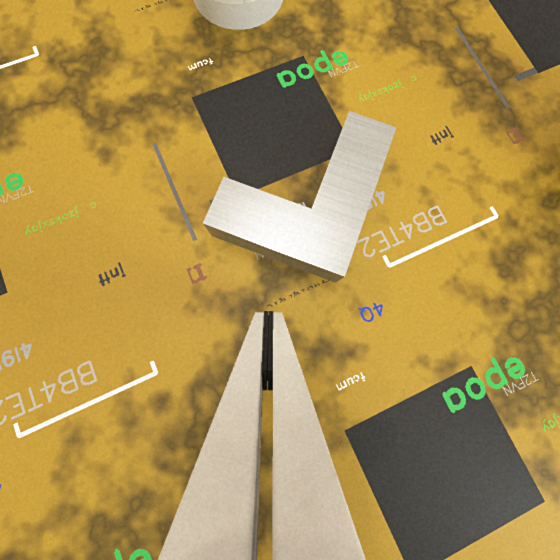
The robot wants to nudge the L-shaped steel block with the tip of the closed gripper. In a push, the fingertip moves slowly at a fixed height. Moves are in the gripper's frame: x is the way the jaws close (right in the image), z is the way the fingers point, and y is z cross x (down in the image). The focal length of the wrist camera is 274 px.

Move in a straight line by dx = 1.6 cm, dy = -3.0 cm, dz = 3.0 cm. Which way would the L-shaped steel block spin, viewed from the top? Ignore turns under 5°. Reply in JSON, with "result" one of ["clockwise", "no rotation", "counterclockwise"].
{"result": "no rotation"}

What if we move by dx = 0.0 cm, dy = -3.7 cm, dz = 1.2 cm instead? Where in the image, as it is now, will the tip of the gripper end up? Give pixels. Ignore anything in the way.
(268, 248)

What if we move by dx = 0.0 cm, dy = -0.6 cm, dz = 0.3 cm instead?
(268, 308)
